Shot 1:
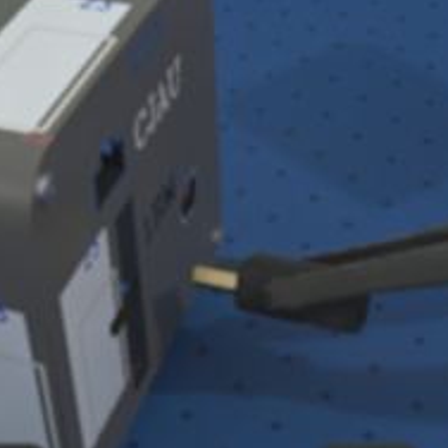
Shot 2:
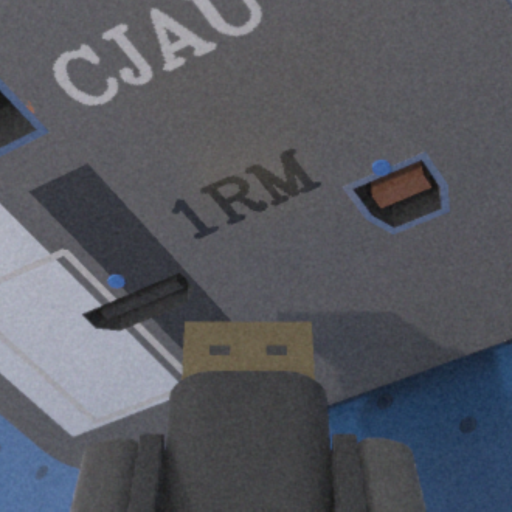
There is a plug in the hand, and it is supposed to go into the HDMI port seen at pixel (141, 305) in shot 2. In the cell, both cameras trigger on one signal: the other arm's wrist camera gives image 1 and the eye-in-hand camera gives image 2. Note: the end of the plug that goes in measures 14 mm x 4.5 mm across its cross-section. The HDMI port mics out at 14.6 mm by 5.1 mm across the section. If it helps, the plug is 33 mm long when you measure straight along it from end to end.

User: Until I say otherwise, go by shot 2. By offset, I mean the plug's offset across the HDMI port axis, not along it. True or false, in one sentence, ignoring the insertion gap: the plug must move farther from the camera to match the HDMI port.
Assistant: True, it must move farther from the camera.

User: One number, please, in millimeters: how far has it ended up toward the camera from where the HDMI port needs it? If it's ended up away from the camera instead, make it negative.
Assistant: +8.2 mm

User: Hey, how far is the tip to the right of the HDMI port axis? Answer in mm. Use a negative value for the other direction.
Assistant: 12.6

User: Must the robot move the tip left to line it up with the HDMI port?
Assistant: Yes

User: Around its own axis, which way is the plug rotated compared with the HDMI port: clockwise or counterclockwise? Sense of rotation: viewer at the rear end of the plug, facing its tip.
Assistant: Clockwise

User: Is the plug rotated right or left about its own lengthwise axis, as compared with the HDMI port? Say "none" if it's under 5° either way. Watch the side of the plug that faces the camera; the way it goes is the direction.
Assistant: Right
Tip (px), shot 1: [203, 271]
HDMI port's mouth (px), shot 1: [125, 309]
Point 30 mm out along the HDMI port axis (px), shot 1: [274, 342]
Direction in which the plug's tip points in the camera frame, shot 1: [-0.94, -0.17, 0.31]
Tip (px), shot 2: [248, 333]
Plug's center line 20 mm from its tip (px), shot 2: [248, 491]
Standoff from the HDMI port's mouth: 10.7 mm
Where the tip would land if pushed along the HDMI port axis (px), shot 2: [248, 263]
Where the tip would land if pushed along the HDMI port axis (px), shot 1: [153, 260]
